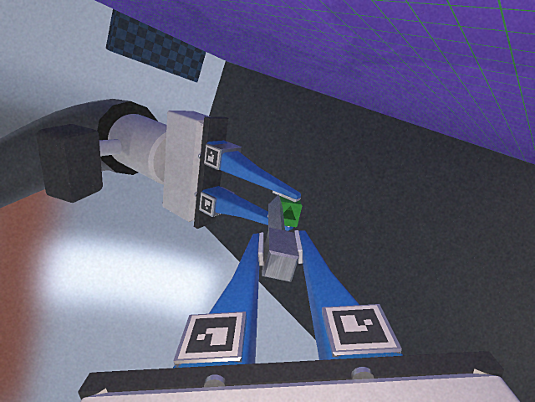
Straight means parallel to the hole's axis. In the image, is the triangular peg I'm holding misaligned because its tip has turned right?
Yes

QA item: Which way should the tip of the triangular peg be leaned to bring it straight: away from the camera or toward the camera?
The tip should be leaned 2.1° toward the camera.

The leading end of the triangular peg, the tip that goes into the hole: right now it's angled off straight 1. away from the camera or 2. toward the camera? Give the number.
1

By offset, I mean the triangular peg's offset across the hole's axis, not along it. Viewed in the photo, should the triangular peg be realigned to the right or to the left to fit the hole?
Right

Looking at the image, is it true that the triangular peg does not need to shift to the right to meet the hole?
No

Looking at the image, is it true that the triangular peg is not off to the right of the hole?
Yes

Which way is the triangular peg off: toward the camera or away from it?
Toward the camera, 12 mm.

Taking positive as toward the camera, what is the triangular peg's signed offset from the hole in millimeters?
+12 mm
